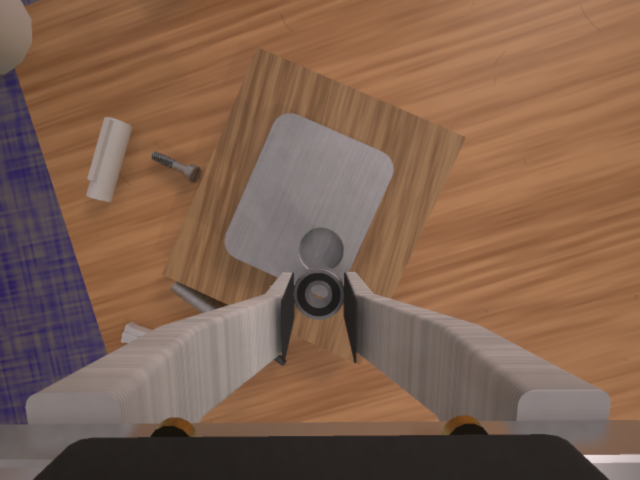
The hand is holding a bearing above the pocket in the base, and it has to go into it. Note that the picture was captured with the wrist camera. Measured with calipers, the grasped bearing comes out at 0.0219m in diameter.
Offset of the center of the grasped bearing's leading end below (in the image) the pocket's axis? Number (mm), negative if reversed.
+16.9

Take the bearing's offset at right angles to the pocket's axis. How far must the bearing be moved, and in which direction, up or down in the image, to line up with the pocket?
16.9 mm up

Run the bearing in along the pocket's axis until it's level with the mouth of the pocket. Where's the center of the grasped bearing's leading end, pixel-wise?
[321, 283]

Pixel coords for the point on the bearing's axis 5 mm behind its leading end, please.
[319, 292]

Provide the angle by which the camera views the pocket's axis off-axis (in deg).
5 degrees

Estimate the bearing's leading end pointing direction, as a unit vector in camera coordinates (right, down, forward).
[0.08, -0.04, 1.00]

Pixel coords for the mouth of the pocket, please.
[321, 250]

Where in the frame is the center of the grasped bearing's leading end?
[320, 289]

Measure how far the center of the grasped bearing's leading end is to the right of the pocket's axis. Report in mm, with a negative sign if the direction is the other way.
+0.1

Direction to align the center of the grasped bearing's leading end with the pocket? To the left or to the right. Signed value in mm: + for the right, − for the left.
-0.1

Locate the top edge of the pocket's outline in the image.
[321, 228]

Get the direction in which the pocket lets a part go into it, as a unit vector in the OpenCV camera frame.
[0.04, -0.03, 1.00]

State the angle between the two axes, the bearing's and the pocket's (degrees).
2 degrees
